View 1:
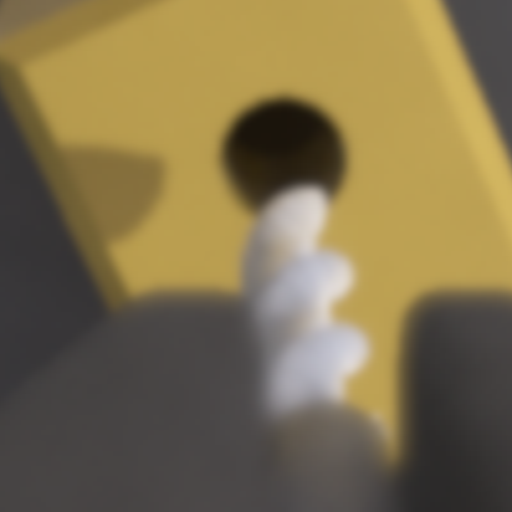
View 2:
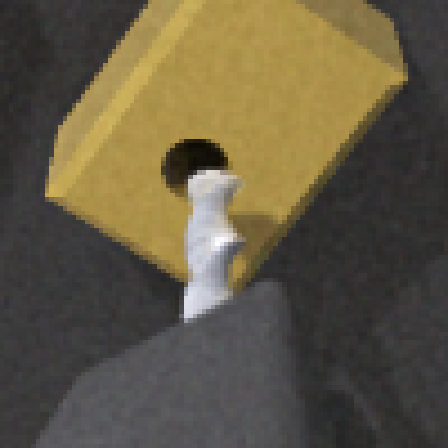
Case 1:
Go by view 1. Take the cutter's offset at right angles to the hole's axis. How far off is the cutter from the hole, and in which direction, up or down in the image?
2 mm down
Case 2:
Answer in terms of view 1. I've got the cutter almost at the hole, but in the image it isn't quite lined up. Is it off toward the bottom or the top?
bottom
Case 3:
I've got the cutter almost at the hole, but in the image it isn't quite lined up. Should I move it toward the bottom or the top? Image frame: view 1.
top
